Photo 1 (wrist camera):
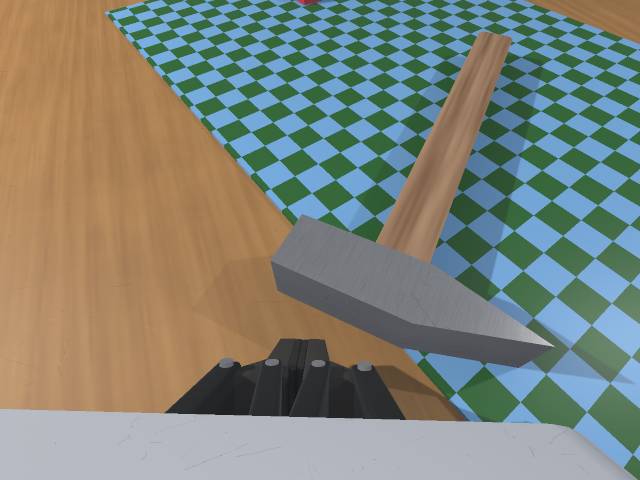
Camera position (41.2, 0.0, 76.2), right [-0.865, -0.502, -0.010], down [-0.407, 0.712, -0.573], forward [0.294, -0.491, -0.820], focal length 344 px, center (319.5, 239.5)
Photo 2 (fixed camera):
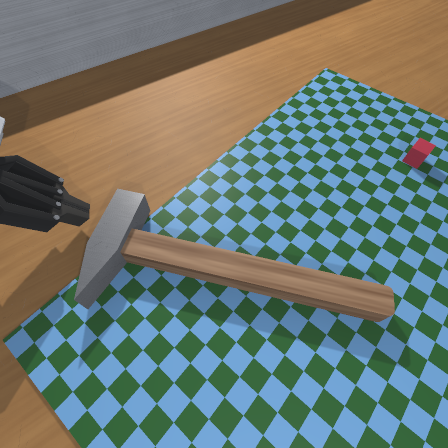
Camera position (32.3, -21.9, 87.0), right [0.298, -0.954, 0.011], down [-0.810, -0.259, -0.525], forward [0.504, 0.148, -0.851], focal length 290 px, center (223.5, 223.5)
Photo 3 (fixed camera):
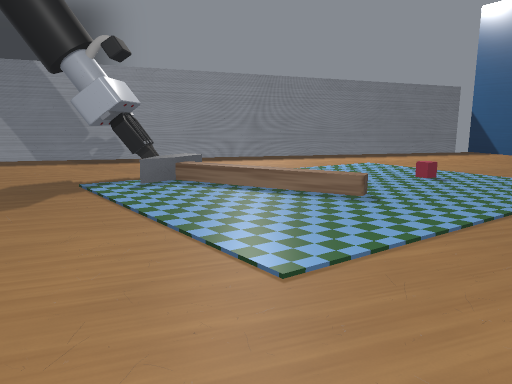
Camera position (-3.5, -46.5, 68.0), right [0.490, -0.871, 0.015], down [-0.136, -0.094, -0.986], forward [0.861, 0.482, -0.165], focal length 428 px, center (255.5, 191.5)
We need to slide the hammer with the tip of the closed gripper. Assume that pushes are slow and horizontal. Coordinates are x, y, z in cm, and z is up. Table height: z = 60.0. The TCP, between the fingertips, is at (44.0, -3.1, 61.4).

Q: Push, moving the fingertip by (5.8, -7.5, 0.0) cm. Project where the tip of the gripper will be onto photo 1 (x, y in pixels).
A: (285, 194)

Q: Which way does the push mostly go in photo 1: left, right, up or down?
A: up

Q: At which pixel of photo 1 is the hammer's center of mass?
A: (390, 263)

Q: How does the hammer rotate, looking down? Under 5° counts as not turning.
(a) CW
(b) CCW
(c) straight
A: a

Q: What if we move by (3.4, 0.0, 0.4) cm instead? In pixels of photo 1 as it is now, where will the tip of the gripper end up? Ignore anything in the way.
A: (236, 318)

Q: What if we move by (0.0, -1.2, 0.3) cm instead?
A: (316, 334)
